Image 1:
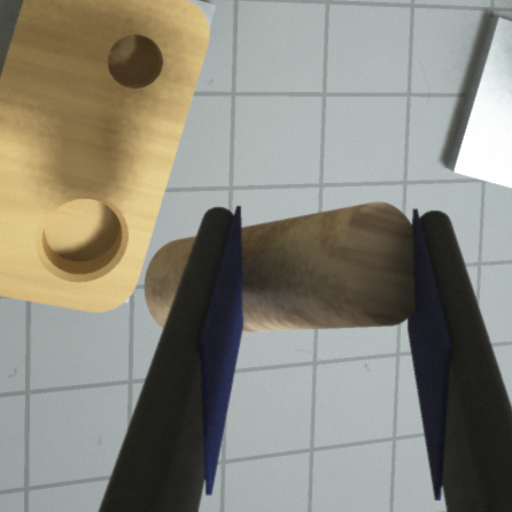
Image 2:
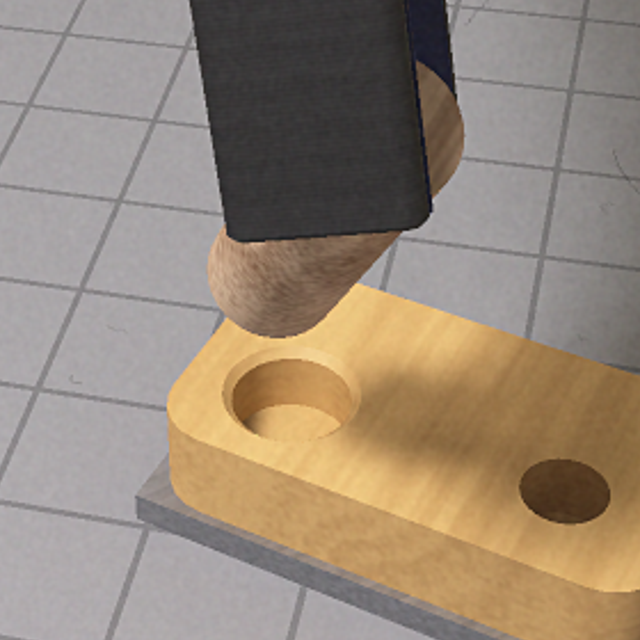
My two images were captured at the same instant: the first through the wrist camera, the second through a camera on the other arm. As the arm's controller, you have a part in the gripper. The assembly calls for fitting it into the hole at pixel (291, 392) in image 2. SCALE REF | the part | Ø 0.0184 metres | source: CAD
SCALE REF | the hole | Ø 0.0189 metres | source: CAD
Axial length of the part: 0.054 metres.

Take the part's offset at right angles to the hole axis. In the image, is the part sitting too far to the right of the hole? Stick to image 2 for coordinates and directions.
No
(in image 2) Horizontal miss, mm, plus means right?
-3 mm
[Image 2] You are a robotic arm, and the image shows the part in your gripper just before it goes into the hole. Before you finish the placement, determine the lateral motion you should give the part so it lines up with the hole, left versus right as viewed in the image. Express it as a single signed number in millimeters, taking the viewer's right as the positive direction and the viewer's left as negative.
+3 mm
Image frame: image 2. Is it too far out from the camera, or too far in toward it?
Too far in toward the camera, 19 mm.
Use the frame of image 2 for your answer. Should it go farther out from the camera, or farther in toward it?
Farther out from the camera, 19 mm.
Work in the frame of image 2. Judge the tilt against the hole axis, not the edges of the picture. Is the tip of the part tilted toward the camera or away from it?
away
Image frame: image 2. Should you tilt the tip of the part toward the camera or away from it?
toward
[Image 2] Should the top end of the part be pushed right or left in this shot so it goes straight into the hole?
Left.
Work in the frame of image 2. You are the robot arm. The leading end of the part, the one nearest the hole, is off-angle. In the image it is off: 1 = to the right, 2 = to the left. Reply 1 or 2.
2
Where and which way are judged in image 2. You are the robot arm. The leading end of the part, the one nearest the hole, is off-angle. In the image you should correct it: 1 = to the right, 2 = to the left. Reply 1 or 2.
1
